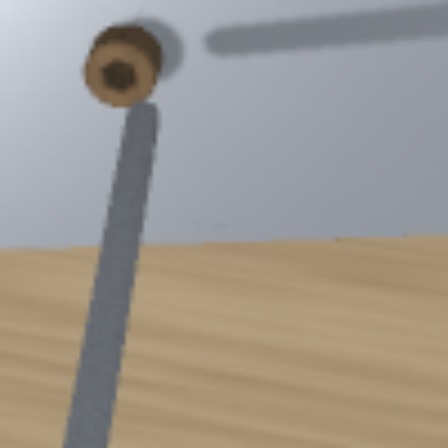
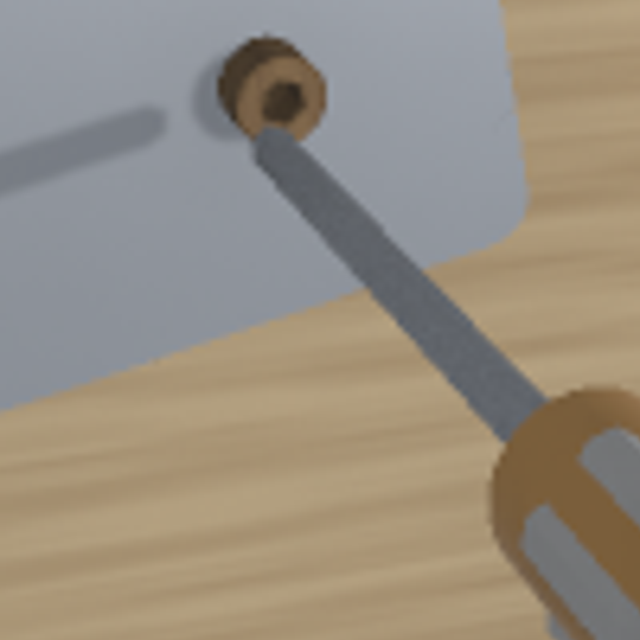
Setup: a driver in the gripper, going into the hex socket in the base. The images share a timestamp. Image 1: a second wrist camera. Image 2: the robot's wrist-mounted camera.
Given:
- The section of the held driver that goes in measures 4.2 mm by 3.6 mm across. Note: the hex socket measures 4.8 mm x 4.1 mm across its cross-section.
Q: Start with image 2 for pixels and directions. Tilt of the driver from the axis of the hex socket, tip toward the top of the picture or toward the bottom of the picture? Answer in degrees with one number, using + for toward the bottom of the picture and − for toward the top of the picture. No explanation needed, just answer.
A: +5

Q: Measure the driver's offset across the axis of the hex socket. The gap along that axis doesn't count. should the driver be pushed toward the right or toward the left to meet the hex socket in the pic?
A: toward the right

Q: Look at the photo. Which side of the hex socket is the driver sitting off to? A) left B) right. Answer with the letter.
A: A

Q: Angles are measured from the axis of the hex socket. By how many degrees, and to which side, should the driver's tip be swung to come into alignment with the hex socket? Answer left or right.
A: 3 degrees, left

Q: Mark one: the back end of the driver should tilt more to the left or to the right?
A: right

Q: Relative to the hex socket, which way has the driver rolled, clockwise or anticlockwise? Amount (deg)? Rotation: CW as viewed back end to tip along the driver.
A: Unclear from this view: probably between 17 deg clockwise and 20 deg anticlockwise. I'd look again from closer, or from another side.

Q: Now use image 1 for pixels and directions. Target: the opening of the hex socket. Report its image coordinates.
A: (119, 76)

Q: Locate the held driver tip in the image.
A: (143, 112)

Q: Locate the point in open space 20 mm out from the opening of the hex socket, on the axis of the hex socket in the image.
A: (91, 154)

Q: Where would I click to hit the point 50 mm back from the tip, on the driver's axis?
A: (94, 392)

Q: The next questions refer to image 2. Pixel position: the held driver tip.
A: (270, 145)

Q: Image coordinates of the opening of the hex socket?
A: (283, 104)

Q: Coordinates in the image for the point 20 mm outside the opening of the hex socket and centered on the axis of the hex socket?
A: (359, 186)

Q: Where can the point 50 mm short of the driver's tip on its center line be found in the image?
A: (462, 353)

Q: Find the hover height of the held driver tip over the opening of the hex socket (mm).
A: 8.8 mm

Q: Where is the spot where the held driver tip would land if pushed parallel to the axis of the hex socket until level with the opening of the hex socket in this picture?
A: (239, 110)

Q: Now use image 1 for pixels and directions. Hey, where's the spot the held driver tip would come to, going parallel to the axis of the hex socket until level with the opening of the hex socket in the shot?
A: (154, 79)

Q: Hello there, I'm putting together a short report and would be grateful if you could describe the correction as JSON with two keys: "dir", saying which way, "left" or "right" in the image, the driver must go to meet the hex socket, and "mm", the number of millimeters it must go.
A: {"dir": "left", "mm": 4.3}

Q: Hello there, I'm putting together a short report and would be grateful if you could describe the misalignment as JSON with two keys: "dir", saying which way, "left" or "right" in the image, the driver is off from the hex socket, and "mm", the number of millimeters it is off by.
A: {"dir": "right", "mm": 4.3}
